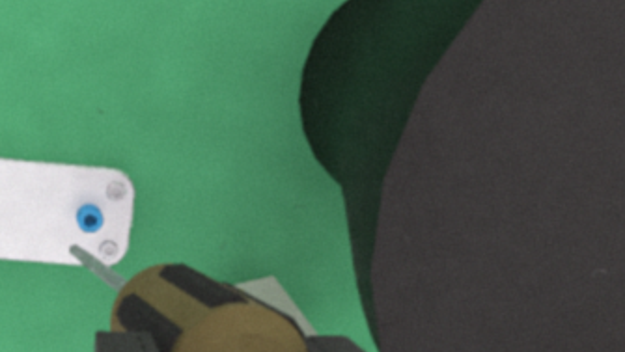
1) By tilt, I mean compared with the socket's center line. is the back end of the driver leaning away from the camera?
no
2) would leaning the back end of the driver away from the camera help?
yes
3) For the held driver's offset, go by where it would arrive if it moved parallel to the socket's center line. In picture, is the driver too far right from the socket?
No
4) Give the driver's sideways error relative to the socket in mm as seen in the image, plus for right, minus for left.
-5.9 mm
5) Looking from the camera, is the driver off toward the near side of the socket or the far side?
Near side
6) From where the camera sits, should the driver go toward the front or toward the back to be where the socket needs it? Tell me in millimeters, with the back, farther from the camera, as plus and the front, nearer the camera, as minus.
+3.5 mm
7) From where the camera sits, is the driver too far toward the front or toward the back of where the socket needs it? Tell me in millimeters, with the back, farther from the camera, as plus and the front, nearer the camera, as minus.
-3.5 mm
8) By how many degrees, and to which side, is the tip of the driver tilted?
8° to the left
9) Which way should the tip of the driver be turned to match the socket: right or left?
Right
